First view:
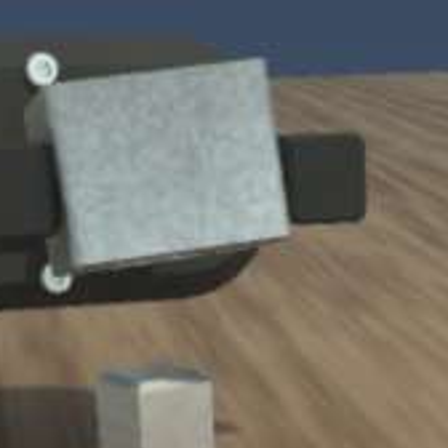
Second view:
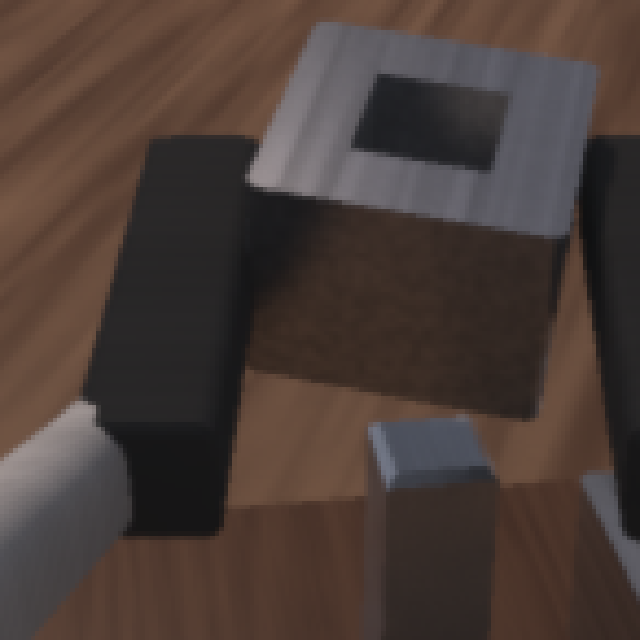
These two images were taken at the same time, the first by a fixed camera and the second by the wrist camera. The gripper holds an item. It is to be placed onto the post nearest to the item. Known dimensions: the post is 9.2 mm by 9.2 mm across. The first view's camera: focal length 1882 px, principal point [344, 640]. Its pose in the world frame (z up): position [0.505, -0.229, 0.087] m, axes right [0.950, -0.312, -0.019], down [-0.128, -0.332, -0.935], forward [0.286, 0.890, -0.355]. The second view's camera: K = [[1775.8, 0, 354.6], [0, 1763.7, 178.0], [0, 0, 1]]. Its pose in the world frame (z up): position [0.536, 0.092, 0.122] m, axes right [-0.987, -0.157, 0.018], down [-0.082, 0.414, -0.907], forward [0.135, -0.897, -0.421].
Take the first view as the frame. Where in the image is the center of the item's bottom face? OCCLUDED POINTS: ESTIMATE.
[167, 258]
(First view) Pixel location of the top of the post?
[152, 371]
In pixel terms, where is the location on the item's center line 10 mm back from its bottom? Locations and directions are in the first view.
[151, 162]
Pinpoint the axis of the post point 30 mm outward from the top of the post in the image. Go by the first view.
[136, 86]
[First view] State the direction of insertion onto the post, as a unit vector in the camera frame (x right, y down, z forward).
[0.02, 0.93, 0.35]
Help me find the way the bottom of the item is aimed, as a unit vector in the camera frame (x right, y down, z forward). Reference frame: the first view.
[0.15, 0.97, 0.19]
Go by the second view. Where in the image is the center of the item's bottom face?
[414, 302]
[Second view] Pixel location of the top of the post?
[432, 443]
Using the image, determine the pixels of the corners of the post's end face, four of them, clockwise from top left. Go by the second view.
[379, 422], [466, 416], [486, 465], [396, 472]
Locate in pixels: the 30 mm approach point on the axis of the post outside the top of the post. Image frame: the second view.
[446, 106]
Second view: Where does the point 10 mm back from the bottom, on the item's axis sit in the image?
[423, 204]
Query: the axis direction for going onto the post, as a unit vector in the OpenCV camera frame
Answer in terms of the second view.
[-0.02, 0.91, 0.42]
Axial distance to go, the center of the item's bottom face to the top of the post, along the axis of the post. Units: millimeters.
12.3 mm
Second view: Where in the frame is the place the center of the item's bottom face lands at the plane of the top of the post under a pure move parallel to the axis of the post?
[409, 432]
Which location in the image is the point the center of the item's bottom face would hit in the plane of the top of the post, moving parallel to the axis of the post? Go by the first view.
[173, 372]
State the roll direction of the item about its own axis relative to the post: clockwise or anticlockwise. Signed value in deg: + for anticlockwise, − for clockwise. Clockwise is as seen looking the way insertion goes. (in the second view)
-21
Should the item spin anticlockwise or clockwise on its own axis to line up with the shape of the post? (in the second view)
Anticlockwise
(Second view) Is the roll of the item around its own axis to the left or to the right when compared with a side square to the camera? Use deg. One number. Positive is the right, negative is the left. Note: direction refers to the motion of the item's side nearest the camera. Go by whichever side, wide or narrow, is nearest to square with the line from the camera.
-7
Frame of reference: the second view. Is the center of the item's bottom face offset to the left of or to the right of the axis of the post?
Left
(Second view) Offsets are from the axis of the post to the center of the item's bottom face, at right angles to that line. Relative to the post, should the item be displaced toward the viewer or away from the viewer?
Toward the viewer
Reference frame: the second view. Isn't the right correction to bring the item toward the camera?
Yes
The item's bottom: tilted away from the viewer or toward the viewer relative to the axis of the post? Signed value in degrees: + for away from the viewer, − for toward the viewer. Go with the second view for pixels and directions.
12
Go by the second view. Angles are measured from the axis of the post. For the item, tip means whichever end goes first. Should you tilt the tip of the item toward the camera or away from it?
toward
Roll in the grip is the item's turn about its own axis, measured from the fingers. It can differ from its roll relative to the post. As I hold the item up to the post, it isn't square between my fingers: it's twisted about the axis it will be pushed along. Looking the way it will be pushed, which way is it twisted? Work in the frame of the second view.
Clockwise
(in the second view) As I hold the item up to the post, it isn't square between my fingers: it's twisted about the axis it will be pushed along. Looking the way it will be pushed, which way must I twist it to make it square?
Counterclockwise
